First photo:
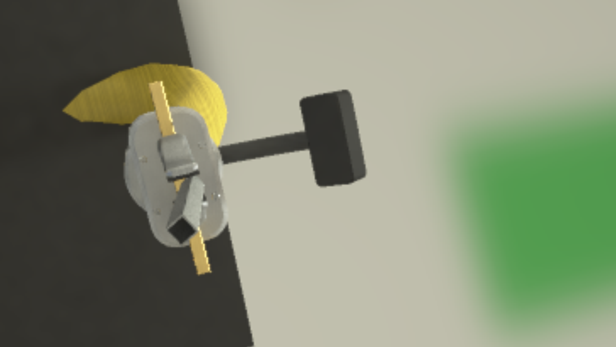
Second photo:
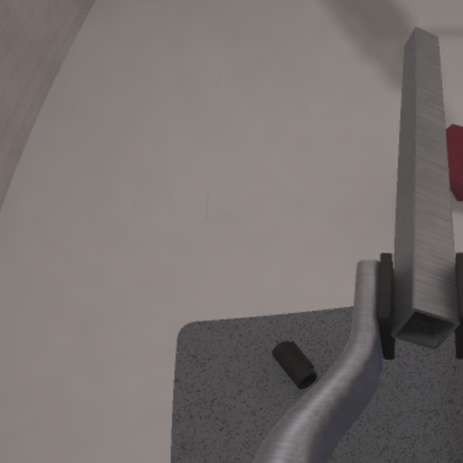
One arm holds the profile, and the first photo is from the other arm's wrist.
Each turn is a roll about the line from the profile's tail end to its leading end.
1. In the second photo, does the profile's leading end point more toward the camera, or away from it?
away
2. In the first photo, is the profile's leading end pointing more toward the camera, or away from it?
toward
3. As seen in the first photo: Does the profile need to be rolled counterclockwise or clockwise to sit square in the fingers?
clockwise
